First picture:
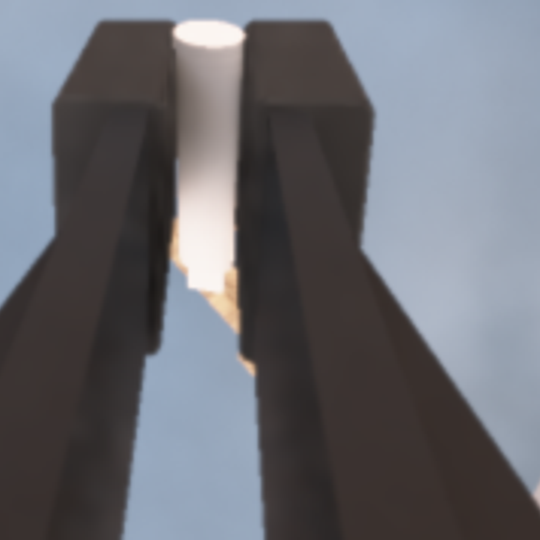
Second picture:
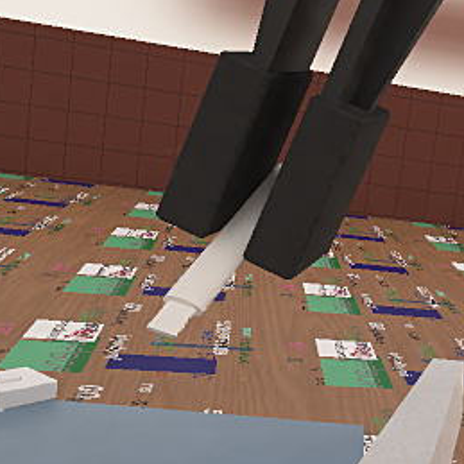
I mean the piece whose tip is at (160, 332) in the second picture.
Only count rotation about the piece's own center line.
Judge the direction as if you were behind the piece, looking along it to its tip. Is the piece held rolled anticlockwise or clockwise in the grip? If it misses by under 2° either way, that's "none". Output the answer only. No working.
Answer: clockwise

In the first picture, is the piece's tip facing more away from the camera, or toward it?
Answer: away

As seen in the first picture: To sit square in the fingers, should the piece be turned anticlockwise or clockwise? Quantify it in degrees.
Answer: anticlockwise, 9°
